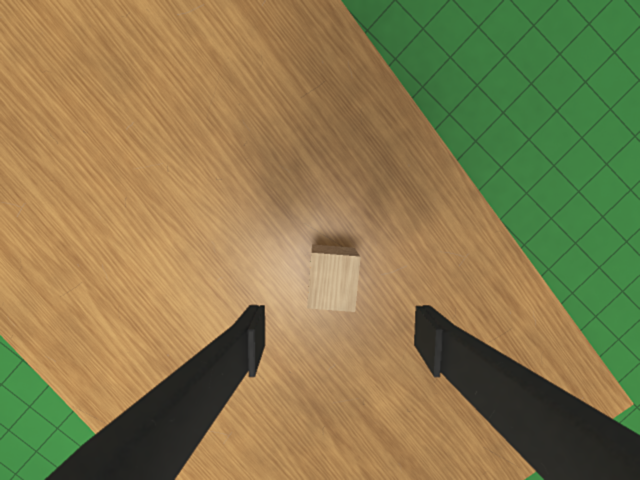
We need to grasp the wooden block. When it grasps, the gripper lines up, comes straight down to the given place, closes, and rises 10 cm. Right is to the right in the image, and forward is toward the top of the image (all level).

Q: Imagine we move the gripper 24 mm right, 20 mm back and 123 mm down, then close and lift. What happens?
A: A finger hits the wooden block on the way in.
